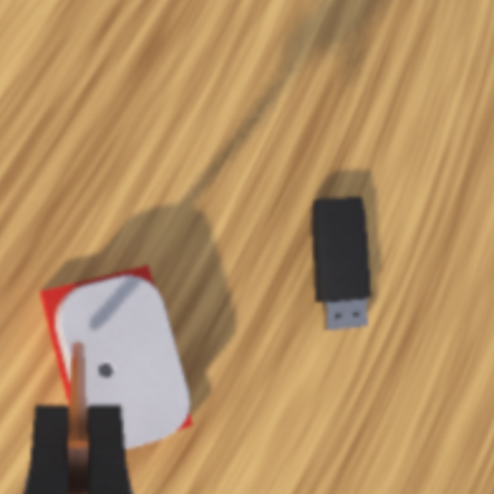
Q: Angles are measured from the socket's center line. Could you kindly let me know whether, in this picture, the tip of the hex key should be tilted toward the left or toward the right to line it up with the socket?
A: The tip should be tilted toward the left.
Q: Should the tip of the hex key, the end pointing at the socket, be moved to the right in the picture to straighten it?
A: No
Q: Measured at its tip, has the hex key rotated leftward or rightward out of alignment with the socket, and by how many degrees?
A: Rightward, 9°
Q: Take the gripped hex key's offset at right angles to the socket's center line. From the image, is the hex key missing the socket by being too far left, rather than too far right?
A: Yes
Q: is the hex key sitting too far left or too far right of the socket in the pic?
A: too far left
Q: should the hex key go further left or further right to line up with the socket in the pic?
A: further right
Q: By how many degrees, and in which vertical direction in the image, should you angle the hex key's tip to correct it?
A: 14° down
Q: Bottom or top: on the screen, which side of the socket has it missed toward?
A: top
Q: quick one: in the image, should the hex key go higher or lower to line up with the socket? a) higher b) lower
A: b
